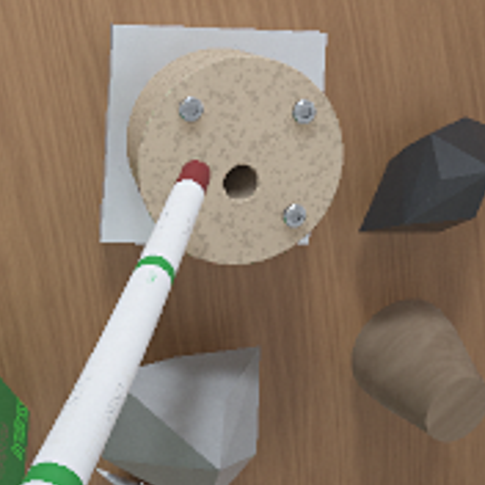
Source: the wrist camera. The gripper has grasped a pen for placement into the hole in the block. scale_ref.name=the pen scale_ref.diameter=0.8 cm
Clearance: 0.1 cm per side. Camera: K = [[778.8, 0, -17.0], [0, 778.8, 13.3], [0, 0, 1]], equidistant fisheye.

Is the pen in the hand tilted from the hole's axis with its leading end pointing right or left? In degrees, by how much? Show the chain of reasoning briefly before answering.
Leading end at (196, 173)
50 mm back along its center line: (158, 265)
If it were straight, that would be at (239, 227)
The difference has a component of 76.1 px left
At about 4.91 px/mm, that's 76.1 / 4.91 = 15.5 mm
Its rear end leans asin(15.5 / 50) = 18° that way, so its leading end points right
Answer: Right, 18 deg
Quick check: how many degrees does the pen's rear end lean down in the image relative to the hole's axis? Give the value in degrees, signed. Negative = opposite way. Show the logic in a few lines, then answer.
Leading end at (196, 173)
50 mm back along its center line: (158, 265)
If it were straight, that would be at (239, 227)
The difference has a component of 41.7 px down in the image
At about 4.75 px/mm, that's 41.7 / 4.75 = 8.8 mm
Its rear end leans asin(8.8 / 50) = 10° that way, so its leading end points up in the image
Answer: 10
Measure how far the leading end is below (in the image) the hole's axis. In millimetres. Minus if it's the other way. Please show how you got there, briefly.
Leading end at (196, 173), hole at (241, 183)
Gap along the axis ≈ 11.1 mm
Pushed straight in, it lands at (189, 164)
Its miss has a component of 19.8 px up in the image
Scale that way ≈ 3.55 px/mm
Offset = 19.8 / 3.55 = 5.6 mm
Answer: -5.6
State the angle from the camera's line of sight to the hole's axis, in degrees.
19 deg
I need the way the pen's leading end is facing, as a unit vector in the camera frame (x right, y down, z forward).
[0.40, -0.19, 0.90]
